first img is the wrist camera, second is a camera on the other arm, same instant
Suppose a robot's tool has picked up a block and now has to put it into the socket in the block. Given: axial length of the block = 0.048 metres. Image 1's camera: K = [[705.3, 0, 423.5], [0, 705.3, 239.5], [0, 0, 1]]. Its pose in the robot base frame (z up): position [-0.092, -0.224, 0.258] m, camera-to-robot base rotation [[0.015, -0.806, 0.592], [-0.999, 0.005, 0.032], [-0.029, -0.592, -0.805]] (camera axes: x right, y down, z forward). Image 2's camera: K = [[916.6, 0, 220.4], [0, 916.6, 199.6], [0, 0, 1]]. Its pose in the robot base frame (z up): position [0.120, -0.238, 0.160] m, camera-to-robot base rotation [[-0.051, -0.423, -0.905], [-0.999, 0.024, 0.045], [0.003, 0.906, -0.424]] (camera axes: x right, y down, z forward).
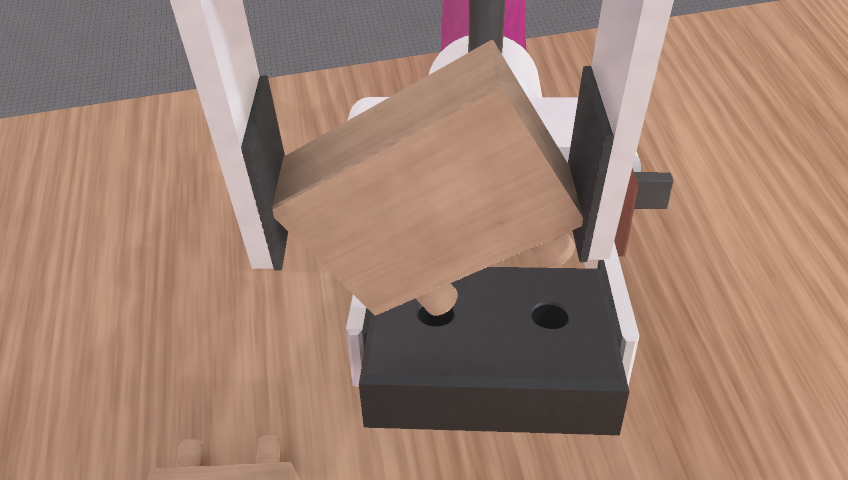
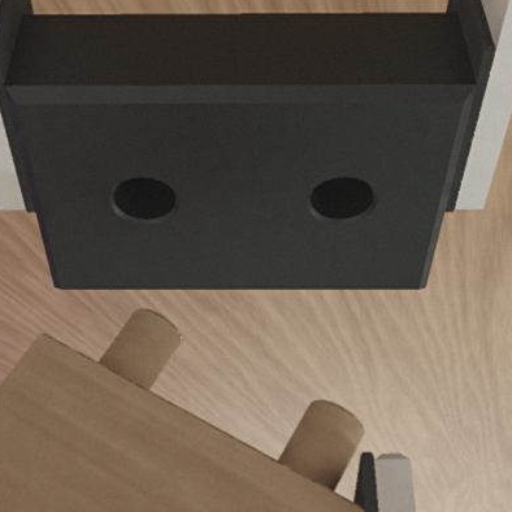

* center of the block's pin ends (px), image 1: (499, 278)
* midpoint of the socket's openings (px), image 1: (493, 313)
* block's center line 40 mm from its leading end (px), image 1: (399, 154)
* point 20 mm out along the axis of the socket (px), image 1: (496, 250)
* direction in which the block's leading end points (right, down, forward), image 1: [0.53, 0.62, 0.58]
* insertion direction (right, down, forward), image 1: [0.02, 0.80, 0.59]
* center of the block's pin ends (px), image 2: (245, 367)
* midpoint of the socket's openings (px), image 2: (243, 201)
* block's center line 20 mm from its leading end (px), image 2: (168, 492)
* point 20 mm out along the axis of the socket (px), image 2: (243, 314)
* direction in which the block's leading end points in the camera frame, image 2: [0.51, -0.72, 0.47]
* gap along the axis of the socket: 21 mm
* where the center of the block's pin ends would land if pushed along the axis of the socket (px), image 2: (245, 250)
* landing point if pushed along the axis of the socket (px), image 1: (495, 346)

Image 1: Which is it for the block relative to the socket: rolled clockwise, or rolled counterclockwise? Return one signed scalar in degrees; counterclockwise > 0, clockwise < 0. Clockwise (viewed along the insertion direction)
+2

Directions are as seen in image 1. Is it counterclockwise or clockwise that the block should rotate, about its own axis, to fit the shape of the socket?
clockwise

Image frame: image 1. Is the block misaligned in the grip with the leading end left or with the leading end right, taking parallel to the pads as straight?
right

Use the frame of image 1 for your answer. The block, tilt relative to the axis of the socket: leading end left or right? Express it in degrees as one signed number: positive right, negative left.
+30

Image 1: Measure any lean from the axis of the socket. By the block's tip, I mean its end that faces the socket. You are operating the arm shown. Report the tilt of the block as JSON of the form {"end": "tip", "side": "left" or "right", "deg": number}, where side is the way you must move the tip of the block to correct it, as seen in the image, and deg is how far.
{"end": "tip", "side": "left", "deg": 30}

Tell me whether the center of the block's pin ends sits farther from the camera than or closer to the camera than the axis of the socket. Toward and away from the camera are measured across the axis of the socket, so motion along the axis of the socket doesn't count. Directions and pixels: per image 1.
closer

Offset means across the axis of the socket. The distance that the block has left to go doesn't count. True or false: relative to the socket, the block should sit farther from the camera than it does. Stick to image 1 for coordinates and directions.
True

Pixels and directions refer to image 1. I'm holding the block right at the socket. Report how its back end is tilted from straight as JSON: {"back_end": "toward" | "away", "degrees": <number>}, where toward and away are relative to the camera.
{"back_end": "toward", "degrees": 10}

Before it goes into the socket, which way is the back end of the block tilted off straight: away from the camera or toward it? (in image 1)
The back end is tilted 10° toward the camera.

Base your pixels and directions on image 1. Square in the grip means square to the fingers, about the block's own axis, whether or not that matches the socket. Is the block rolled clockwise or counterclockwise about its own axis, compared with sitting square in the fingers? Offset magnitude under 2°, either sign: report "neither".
neither
